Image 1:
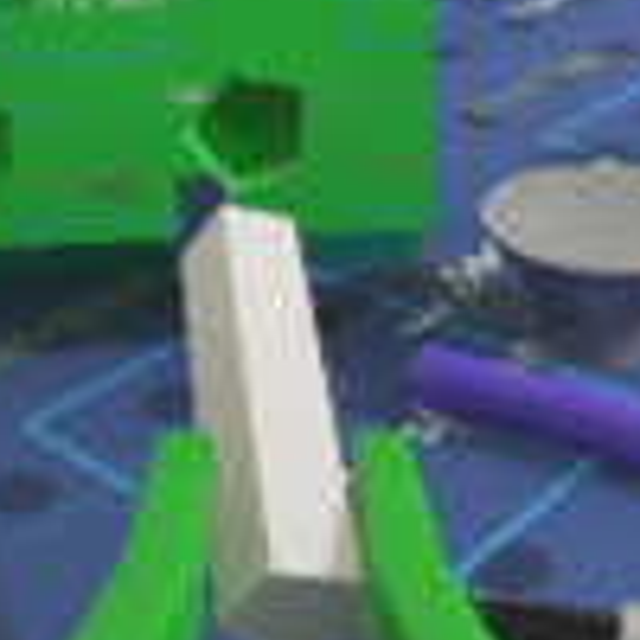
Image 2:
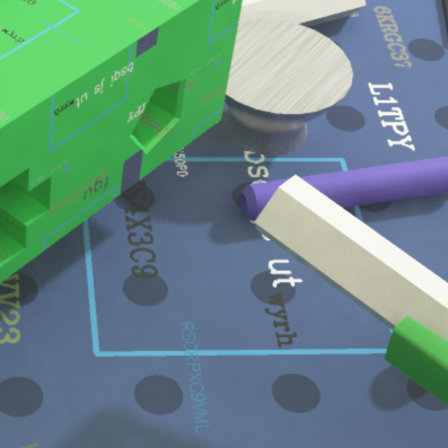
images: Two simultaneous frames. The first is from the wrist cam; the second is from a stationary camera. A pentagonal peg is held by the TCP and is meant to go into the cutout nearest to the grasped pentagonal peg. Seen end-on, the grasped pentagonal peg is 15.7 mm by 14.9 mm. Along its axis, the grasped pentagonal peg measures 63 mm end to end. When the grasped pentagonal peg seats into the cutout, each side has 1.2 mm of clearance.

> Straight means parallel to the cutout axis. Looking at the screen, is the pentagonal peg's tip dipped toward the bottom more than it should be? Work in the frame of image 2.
No

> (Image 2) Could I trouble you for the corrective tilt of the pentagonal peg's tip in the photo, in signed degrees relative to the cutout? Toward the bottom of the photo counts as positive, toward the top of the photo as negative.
+3°

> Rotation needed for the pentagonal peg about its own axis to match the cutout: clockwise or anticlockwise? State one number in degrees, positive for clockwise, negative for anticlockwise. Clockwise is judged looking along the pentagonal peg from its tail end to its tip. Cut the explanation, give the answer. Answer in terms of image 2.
-2

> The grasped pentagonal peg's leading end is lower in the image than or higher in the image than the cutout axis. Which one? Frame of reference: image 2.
Lower

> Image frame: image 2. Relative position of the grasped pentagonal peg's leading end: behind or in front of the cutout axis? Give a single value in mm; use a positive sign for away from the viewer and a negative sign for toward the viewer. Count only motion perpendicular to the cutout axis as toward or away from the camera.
0.9

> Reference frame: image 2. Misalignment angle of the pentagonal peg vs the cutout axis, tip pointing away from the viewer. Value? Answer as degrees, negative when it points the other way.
-10

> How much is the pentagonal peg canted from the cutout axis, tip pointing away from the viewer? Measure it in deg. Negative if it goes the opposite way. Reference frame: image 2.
-10
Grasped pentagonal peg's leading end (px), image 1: (242, 252)
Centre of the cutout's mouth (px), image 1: (251, 132)
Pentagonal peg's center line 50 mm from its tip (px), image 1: (283, 527)
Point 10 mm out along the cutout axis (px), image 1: (252, 157)
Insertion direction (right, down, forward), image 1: [-0.03, -0.47, 0.88]
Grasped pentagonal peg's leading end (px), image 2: (273, 203)
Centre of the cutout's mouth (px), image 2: (159, 115)
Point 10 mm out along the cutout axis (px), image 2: (192, 136)
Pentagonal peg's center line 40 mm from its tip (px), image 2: (420, 310)
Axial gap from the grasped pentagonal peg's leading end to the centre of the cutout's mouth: 35.7 mm
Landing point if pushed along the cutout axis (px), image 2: (154, 127)
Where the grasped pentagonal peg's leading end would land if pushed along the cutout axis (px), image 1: (242, 148)

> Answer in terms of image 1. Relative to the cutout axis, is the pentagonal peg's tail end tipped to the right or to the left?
Right

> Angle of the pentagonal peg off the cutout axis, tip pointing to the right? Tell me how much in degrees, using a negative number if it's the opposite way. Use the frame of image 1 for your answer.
-5

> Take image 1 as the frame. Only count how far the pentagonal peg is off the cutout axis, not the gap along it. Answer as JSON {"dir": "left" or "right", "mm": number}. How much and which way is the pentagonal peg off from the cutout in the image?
{"dir": "left", "mm": 1.5}

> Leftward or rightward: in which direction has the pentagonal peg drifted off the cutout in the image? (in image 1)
Leftward
